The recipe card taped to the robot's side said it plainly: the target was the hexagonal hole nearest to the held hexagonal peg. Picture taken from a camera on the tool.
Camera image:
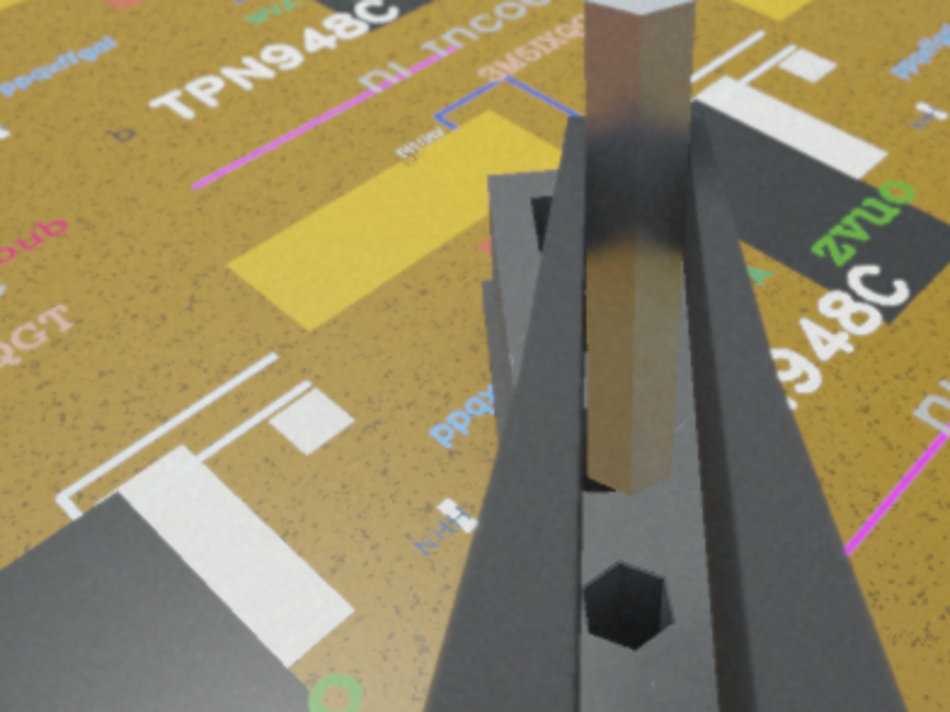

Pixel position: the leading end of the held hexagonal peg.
(629, 458)

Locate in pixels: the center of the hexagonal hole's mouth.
(627, 604)

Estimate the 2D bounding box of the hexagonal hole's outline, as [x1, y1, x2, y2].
[583, 564, 672, 647]

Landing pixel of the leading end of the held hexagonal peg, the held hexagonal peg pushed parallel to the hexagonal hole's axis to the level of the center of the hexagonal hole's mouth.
(622, 604)

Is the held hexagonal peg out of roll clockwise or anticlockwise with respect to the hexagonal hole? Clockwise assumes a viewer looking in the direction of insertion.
clockwise

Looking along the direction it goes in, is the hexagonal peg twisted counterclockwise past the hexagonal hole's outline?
No.

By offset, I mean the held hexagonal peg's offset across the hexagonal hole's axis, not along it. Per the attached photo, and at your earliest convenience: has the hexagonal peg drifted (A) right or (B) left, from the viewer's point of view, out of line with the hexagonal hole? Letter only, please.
B

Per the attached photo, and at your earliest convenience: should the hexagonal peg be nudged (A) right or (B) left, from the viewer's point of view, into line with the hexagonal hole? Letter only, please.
A

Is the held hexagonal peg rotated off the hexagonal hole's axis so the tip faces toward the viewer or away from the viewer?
toward

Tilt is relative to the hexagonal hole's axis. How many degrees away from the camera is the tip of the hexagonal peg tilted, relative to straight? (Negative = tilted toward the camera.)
-3°
